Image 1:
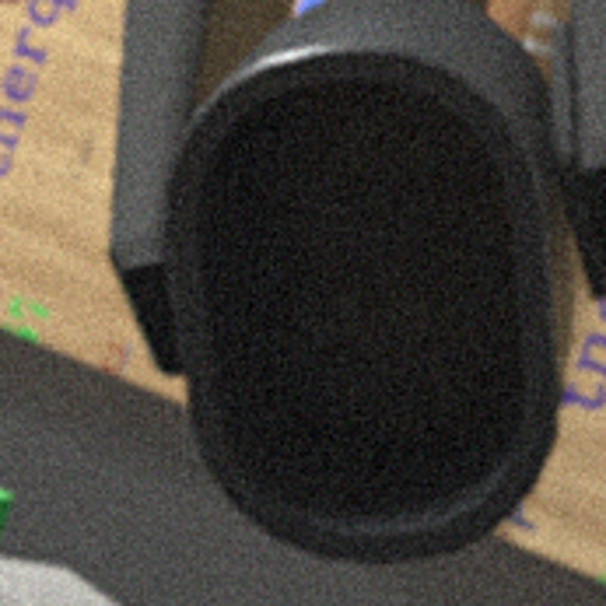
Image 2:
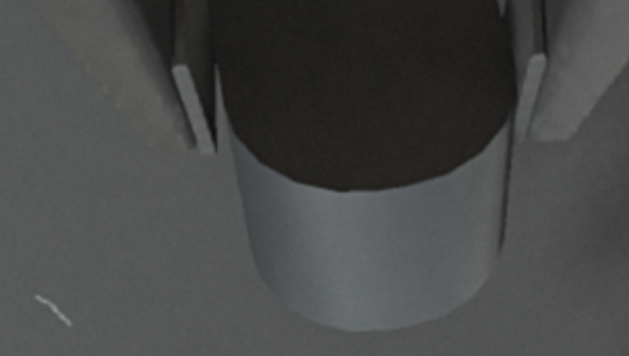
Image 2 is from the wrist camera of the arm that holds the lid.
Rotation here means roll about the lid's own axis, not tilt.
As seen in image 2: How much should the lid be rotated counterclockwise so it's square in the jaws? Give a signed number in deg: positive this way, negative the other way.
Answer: -8
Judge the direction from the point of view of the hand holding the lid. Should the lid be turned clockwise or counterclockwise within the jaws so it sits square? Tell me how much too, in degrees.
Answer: Clockwise, 8°
